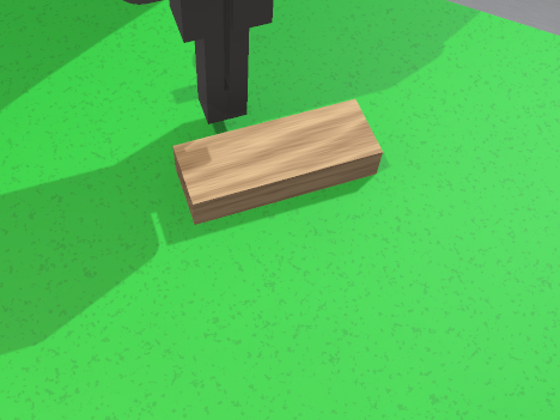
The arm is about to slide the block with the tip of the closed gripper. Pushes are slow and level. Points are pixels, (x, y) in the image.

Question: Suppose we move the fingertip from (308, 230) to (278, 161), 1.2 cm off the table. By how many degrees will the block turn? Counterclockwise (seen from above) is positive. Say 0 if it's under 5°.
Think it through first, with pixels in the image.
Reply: In the image, it goes mostly up.
The center of mass is at (277, 160).
The push's line passes through the center of mass.
Pushing up, through the center of mass, slides it with almost no turn.
Answer: 0
